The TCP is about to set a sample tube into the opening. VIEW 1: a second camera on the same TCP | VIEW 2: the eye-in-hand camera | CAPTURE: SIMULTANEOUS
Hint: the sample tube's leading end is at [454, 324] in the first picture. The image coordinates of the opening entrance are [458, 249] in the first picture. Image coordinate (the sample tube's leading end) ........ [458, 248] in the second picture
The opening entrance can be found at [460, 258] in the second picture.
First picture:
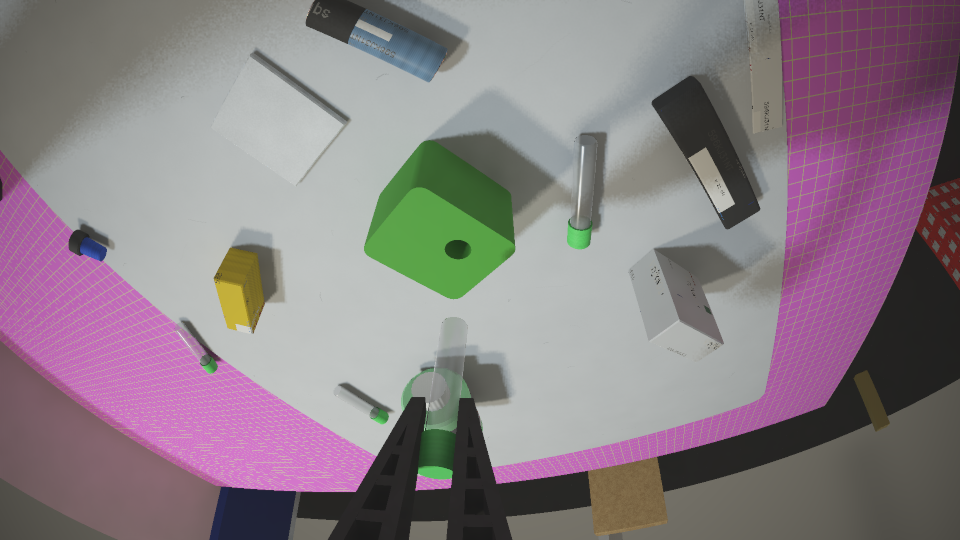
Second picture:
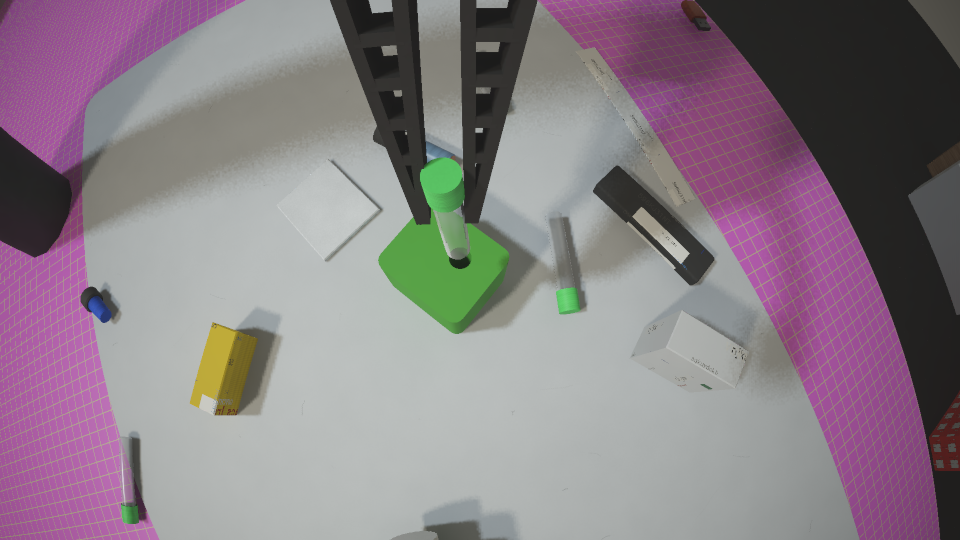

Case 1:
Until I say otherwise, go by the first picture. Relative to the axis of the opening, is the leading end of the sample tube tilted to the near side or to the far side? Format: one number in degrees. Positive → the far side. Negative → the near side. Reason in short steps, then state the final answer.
If it were straight, the sample tube would be seen about 53° from end-on
It's seen about 52° from end-on
Its rear end leans 53 - 52 = 1° to the near side, so its leading end points to the far side
Answer: 1
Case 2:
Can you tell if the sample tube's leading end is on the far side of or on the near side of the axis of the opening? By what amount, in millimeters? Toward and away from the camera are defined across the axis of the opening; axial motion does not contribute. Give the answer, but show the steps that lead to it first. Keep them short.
The first picture: leading end at [454, 324], opening at [458, 249]
The second picture: leading end at [458, 248], opening at [460, 258]
Let g be the gap along the axis, d the offset away from the first picture's camera, and s the offset to the right in the first picture
s ≈ 0.4 mm
In the first picture it looks 26.5 mm out along the axis: 0.68 g + 0.73 d = 26.5
In the second picture it looks 3.6 mm out along the axis: 0.31 g - 0.94 d - 0.13 s = 3.6
Solving: g = 31.9 mm, d = 6.6 mm
Answer: 6.6 mm to the far side
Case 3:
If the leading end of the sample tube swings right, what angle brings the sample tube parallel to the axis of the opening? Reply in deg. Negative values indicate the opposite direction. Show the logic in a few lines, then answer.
Leading end at [454, 324]
50 mm back along its center line: [437, 457]
If it were straight, that would be at [448, 459]
The difference has a component of 10.4 px left
At about 3.45 px/mm, that's 10.4 / 3.45 = 3.0 mm
Its rear end leans asin(3.0 / 50) = 3° that way, so its leading end points right
Answer: -3
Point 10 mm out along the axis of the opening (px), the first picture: [456, 267]
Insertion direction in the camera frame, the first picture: [0.01, -0.71, 0.70]
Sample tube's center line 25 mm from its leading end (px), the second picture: [451, 221]
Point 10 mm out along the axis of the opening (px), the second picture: [459, 250]
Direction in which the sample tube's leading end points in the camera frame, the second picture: [0.04, 0.31, 0.95]
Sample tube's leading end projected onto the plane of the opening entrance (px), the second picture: [460, 272]
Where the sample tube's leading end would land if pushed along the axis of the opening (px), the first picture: [458, 261]
